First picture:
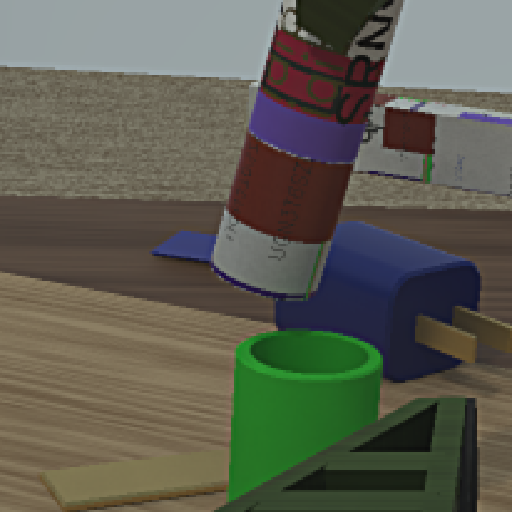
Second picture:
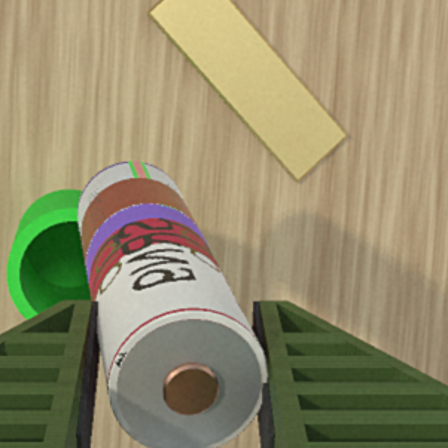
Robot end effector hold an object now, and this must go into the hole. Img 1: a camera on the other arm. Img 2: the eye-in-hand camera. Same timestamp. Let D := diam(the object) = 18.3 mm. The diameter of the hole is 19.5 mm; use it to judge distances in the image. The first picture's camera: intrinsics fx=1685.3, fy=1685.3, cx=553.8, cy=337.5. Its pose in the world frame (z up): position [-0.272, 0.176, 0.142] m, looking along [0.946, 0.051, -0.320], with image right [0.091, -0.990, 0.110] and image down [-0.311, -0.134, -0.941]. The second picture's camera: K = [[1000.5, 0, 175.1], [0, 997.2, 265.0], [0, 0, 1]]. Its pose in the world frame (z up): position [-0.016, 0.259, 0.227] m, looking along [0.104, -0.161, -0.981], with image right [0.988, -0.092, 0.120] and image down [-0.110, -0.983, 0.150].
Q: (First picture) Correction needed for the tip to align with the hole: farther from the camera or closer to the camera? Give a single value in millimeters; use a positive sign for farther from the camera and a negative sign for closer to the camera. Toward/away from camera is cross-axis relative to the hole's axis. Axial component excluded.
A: -13.1
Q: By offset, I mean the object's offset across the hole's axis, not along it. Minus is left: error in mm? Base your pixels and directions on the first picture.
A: -8.4 mm
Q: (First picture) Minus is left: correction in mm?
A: 8.4 mm
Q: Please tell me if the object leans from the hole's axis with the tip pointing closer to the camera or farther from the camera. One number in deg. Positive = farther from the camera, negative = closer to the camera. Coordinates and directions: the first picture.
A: 2
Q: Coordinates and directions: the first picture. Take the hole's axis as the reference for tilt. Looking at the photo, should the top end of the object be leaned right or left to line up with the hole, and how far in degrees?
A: Left, 12°
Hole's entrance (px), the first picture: [309, 353]
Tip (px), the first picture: [263, 279]
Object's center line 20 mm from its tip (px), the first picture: [294, 169]
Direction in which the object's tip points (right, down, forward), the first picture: [-0.32, 0.89, 0.32]
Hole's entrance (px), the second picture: [73, 274]
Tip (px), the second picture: [130, 211]
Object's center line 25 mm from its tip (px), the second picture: [147, 262]
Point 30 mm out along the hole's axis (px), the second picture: [77, 305]
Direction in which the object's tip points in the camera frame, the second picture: [-0.14, -0.35, 0.92]
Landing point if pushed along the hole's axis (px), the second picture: [127, 207]
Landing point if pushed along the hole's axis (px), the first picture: [260, 324]
